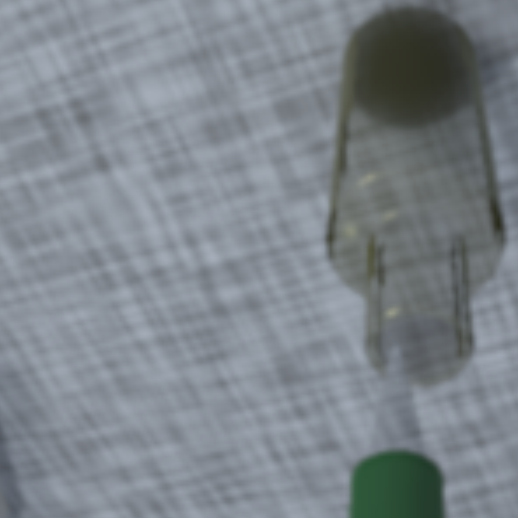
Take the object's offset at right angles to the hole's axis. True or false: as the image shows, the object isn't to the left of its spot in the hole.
False
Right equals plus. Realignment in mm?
4 mm
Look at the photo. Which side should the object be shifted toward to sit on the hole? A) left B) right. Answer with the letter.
B
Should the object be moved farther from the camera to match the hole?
Yes
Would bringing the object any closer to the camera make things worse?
Yes
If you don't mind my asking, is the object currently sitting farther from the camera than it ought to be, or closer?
closer
